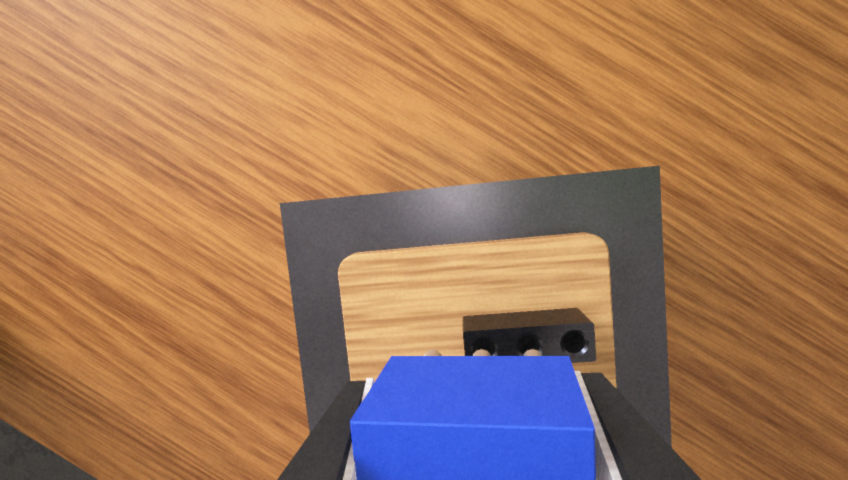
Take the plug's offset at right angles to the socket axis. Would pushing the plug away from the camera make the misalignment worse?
No
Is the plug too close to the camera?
Yes.
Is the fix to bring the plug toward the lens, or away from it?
Away from the lens, 5.1 mm.
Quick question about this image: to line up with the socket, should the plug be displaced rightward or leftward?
It should be displaced rightward.
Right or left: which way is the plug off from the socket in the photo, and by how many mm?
Left, 12.3 mm
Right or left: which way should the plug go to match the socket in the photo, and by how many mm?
Right, 12.3 mm
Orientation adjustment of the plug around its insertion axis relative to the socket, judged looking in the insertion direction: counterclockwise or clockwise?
counterclockwise
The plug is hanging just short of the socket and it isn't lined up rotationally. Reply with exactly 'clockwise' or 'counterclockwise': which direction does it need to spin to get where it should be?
counterclockwise
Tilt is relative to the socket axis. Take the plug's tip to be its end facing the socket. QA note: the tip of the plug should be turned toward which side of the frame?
Left
